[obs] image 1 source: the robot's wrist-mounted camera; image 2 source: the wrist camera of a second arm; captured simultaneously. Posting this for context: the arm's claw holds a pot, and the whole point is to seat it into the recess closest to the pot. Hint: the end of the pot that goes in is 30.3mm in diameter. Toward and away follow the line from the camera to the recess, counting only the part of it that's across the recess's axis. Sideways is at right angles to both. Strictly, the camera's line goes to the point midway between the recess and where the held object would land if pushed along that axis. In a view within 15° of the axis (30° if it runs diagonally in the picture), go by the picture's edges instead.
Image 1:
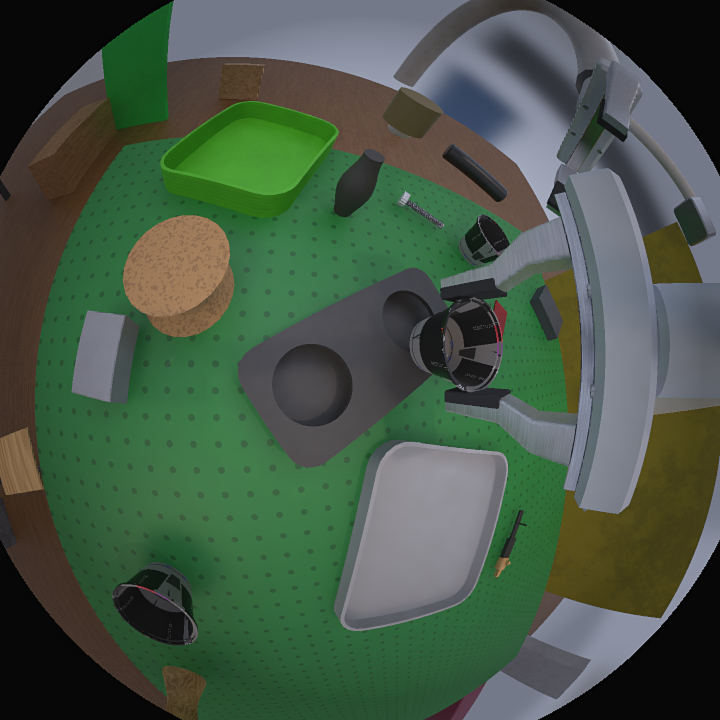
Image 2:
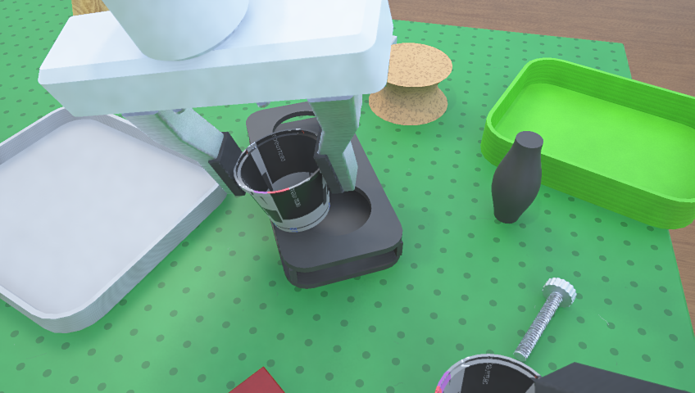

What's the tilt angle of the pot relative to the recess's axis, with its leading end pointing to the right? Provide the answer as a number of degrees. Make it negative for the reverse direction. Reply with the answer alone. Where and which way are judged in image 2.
11
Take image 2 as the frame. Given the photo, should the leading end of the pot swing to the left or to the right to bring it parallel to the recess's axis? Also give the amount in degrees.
Left, 11 deg
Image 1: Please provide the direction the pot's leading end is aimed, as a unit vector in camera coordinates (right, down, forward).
[-0.42, -0.02, 0.91]
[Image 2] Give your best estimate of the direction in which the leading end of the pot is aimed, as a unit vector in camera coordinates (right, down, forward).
[0.21, 0.70, 0.68]
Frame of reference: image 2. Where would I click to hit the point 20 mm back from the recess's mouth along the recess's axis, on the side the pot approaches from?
(333, 179)
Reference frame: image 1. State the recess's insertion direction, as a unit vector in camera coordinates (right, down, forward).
[-0.39, 0.18, 0.90]
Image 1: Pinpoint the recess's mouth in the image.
(411, 320)
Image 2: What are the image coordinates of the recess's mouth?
(334, 207)
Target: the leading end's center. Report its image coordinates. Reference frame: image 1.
(430, 345)
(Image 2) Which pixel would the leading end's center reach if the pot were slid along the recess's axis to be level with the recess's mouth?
(301, 214)
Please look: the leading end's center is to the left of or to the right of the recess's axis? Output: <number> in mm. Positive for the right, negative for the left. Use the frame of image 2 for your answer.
-17.4
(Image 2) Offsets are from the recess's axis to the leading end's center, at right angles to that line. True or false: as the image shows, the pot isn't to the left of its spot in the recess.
False
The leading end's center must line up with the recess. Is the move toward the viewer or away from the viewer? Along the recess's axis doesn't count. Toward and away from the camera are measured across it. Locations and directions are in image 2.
Away
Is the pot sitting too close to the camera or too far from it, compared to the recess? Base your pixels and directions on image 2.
Too close
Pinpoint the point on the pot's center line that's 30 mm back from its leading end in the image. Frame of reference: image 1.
(470, 344)
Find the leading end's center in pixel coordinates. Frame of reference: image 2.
(300, 209)
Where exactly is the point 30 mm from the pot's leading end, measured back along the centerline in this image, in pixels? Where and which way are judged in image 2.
(283, 165)
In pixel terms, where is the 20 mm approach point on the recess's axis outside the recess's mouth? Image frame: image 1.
(433, 308)
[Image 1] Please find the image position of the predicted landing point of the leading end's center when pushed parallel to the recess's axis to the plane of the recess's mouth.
(426, 346)
